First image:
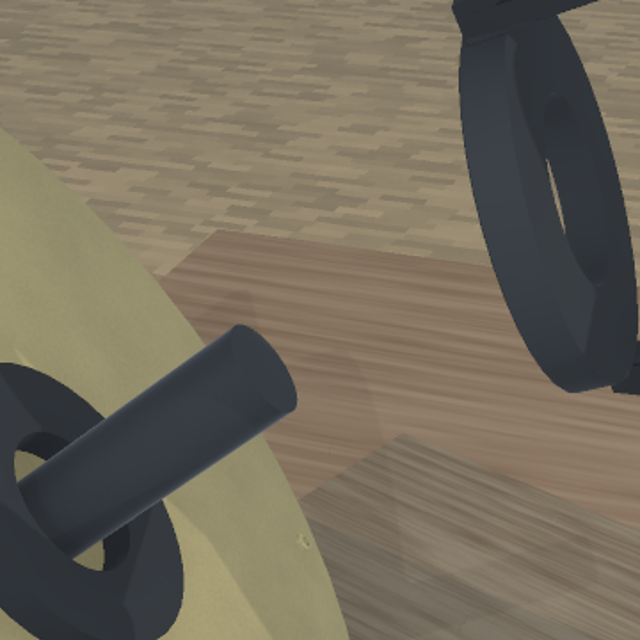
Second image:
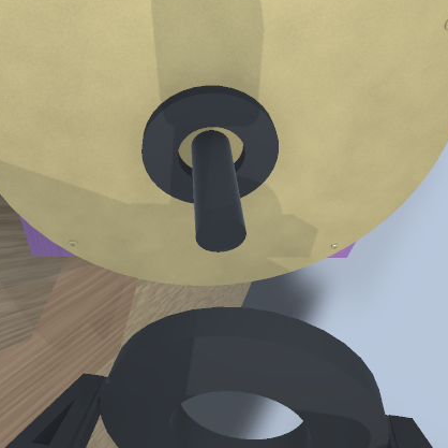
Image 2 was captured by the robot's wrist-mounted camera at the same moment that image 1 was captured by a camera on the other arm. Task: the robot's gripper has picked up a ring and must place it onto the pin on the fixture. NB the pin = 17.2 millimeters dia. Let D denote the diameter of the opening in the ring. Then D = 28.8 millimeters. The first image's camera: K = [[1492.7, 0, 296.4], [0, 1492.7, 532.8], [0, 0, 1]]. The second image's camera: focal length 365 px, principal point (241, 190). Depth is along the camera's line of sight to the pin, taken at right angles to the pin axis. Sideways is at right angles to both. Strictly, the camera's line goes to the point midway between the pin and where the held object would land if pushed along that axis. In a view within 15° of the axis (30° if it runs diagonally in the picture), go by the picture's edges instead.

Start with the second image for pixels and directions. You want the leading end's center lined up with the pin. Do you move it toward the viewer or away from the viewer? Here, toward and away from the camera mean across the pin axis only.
away
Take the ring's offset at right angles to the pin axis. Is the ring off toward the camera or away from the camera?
toward the camera
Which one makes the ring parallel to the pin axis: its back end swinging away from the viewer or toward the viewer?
away
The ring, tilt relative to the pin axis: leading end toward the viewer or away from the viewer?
away
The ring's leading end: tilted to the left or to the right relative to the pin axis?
right
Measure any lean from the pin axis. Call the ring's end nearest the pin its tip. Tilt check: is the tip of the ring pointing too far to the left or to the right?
right
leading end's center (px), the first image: (534, 202)
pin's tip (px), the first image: (264, 368)
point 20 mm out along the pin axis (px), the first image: (358, 302)
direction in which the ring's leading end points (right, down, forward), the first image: [-0.88, 0.17, 0.45]
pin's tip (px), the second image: (221, 236)
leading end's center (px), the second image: (242, 402)
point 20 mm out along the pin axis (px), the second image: (227, 287)
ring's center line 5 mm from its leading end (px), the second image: (239, 426)
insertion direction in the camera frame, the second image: [-0.13, -0.67, 0.73]
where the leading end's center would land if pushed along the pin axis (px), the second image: (221, 224)
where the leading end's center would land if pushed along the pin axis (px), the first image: (264, 388)
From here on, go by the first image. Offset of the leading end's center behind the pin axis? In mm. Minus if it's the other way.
-5
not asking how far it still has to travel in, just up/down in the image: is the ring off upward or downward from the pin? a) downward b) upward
a
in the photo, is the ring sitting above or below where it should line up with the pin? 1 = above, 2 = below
2
